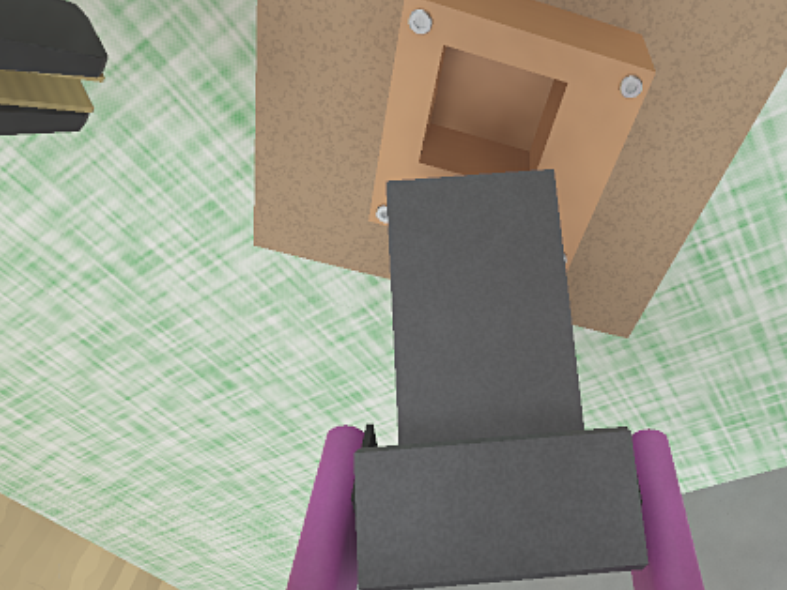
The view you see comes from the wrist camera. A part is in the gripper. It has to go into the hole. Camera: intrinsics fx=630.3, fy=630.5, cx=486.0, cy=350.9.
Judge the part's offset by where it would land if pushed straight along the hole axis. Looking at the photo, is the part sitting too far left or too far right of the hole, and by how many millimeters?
Too far left, 2 mm
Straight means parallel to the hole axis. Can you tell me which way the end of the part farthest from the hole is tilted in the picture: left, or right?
Right
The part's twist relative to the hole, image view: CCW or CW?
CCW
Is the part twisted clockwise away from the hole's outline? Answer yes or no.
No
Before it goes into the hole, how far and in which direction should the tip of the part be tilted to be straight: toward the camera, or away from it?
33° away from the camera
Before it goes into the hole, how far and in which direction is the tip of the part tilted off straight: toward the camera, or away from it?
33° toward the camera
